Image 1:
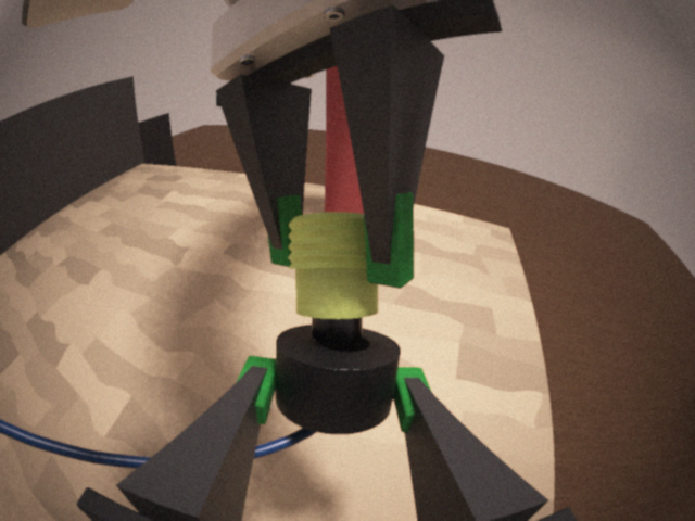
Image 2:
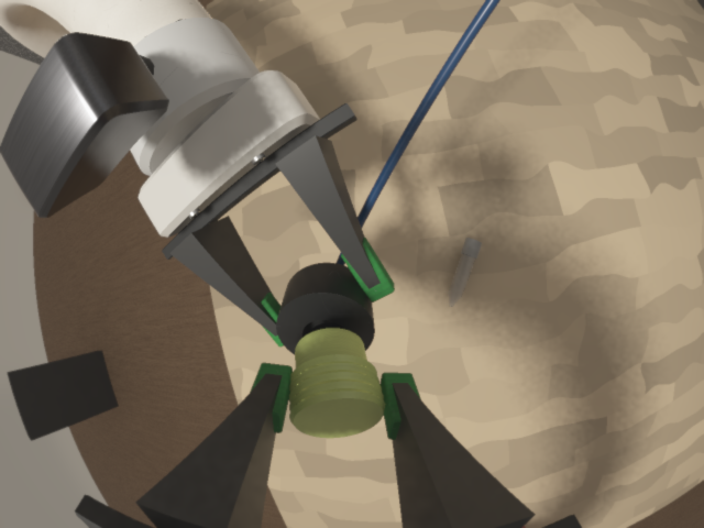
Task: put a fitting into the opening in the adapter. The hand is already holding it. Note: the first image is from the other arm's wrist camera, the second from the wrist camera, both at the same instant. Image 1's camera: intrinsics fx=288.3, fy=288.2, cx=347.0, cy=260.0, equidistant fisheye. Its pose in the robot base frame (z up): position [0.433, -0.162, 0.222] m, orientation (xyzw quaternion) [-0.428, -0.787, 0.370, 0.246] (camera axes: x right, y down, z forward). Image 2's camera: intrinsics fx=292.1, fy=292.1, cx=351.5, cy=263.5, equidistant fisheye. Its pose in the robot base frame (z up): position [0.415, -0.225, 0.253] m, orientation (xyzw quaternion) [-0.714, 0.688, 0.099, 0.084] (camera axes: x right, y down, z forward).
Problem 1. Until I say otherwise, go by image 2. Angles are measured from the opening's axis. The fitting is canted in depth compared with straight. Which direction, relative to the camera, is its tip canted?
Toward the camera
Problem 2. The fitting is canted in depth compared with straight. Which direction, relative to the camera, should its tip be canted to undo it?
Away from the camera
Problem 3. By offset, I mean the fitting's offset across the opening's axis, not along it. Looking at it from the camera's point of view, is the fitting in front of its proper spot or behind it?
front
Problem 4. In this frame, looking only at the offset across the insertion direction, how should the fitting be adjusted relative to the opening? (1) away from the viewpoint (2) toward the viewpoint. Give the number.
1
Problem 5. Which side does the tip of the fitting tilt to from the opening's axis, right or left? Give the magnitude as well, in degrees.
8° left
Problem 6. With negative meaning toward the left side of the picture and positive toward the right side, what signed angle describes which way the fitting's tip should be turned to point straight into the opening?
+8°
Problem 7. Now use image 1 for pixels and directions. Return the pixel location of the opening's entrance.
(343, 341)
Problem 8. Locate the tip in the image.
(337, 337)
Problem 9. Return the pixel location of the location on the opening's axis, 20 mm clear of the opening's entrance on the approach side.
(349, 279)
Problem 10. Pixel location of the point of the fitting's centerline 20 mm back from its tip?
(336, 273)
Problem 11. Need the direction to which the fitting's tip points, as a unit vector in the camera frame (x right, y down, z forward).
[0.00, 1.00, -0.03]
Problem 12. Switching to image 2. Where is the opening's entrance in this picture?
(323, 336)
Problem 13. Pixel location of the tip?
(327, 336)
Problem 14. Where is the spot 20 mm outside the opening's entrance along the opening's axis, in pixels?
(320, 375)
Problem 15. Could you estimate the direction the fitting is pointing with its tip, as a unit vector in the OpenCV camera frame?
[-0.15, -0.54, 0.83]
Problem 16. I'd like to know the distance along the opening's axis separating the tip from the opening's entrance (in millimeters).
1.2
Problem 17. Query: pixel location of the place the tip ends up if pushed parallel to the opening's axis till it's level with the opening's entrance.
(328, 334)
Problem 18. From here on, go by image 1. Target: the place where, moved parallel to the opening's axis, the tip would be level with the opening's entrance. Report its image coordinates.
(336, 340)
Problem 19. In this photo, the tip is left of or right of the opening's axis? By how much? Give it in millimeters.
2.1 mm left
